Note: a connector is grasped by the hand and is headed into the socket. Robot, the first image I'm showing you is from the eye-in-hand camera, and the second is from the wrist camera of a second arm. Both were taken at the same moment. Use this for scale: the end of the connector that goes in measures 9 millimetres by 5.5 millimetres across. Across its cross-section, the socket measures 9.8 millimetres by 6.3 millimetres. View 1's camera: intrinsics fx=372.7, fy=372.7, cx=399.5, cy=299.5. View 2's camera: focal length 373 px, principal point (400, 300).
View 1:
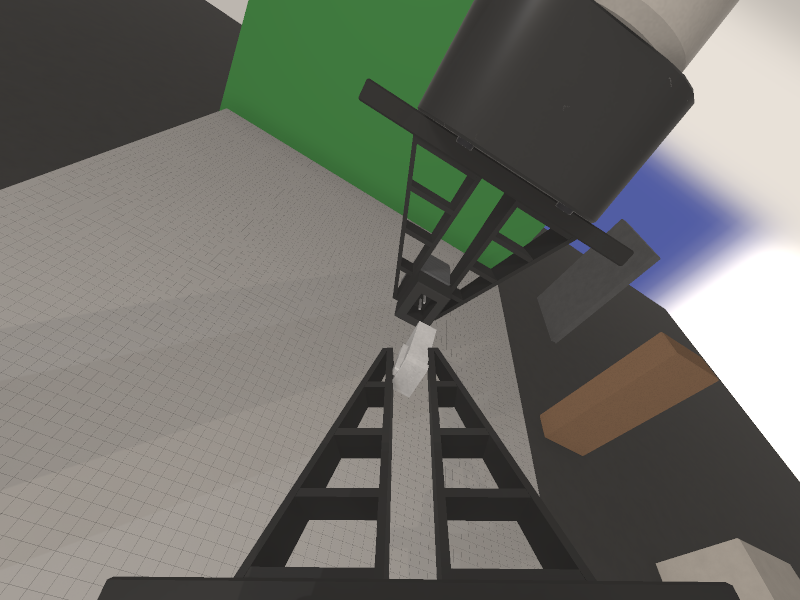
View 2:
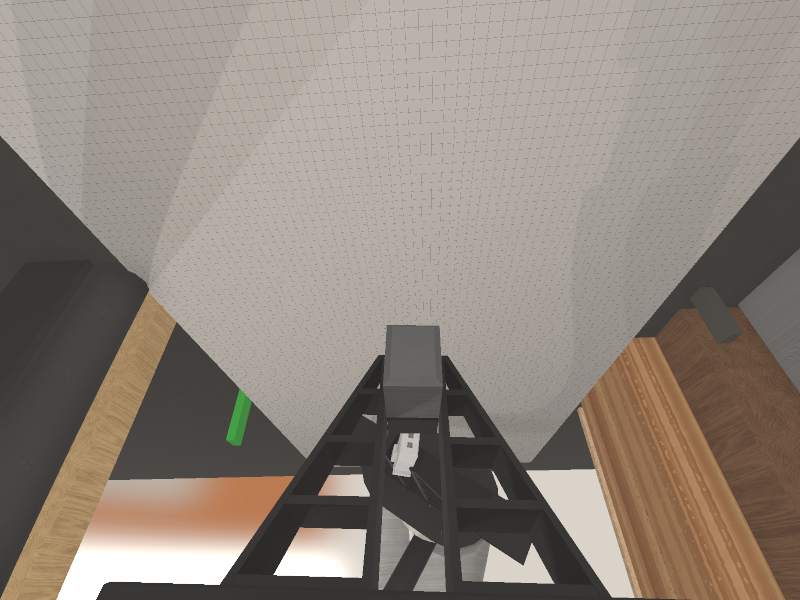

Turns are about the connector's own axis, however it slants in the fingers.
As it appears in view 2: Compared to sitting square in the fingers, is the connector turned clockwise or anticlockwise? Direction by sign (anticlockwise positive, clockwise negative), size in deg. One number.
26
